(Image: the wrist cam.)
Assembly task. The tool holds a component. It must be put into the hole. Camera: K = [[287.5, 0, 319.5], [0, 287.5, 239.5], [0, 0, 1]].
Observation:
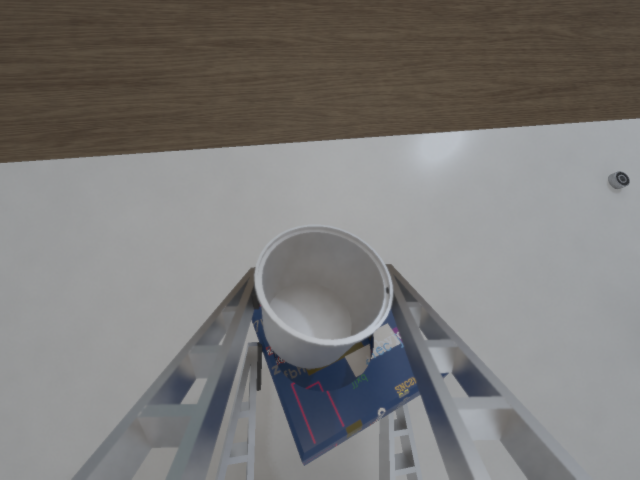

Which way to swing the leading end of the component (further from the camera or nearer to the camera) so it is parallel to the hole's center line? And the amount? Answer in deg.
3° nearer
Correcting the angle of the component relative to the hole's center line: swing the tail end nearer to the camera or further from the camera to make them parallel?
further
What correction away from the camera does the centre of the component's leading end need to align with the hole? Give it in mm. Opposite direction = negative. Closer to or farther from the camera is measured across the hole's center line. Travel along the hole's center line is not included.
-4
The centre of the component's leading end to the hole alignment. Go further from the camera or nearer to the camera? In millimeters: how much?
4 mm nearer
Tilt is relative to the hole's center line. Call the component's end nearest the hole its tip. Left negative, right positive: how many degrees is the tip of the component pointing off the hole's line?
-12°
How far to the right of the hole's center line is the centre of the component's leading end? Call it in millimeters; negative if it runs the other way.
-6
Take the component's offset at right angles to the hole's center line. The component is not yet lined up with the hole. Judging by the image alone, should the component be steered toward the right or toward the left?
Toward the right
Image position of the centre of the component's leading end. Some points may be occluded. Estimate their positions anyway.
(309, 321)
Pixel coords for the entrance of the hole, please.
(322, 335)
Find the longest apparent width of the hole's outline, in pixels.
102
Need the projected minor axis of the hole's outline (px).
98
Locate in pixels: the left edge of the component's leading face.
(263, 320)
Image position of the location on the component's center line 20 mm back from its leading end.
(316, 300)
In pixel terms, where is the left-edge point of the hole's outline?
(271, 339)
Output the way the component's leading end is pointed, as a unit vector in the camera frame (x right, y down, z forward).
[-0.19, 0.64, 0.75]
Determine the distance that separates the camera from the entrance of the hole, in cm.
14.7 cm
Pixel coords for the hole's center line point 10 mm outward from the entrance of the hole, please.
(322, 326)
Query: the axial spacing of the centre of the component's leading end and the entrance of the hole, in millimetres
9
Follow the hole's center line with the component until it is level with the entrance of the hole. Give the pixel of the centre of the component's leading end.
(310, 329)
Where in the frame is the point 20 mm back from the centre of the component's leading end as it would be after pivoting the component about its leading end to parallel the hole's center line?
(307, 298)
